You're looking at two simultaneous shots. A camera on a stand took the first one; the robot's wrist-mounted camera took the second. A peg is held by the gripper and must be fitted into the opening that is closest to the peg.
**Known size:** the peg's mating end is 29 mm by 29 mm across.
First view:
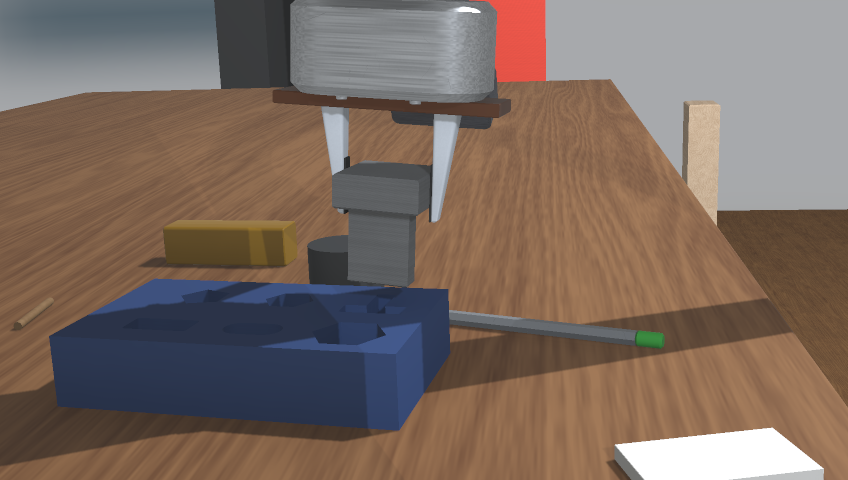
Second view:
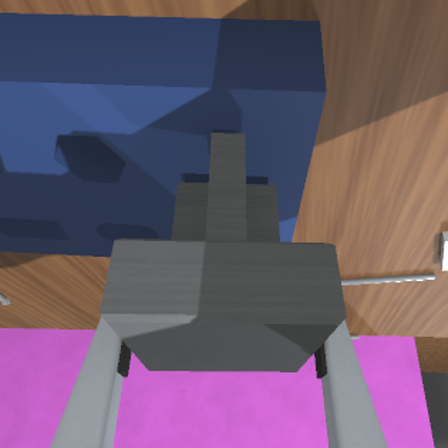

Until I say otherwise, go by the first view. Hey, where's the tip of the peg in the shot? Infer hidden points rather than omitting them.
(387, 276)

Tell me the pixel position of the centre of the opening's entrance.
(378, 303)

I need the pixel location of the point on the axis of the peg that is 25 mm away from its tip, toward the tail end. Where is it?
(388, 224)

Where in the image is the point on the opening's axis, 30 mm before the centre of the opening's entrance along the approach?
(375, 240)

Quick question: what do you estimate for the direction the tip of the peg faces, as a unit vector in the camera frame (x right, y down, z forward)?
[-0.03, 0.97, 0.24]

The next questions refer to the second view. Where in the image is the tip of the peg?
(227, 171)

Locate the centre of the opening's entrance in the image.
(223, 166)

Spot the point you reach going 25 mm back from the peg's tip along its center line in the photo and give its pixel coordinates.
(225, 247)

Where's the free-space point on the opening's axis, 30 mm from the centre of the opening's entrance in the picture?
(214, 246)

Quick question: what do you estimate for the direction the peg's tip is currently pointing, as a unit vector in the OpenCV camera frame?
[0.00, -0.87, 0.50]

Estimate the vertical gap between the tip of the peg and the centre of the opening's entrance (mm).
10.5

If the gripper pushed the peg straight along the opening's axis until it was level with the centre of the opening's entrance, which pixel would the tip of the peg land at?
(230, 145)

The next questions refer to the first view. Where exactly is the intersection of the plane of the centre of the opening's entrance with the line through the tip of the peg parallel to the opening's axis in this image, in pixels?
(388, 298)

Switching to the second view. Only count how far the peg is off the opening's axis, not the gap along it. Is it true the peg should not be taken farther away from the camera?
No

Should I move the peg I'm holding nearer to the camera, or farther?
I should move it farther.

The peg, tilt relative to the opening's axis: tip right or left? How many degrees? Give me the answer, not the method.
3.7 degrees left

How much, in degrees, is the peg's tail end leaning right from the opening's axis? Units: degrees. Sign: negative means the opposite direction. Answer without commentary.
3.7

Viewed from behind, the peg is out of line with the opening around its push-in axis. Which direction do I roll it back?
Counterclockwise

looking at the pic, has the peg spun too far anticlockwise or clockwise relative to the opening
clockwise
